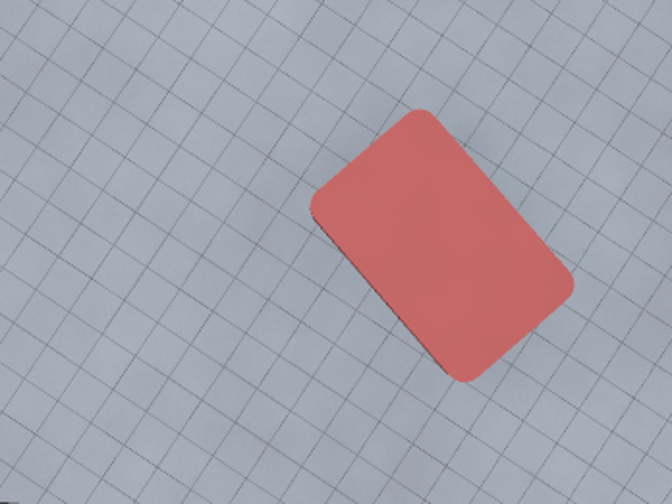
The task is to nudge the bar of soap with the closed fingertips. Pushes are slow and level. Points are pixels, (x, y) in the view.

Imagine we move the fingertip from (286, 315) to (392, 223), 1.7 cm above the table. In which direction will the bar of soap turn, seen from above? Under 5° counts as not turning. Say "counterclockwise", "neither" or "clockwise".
clockwise
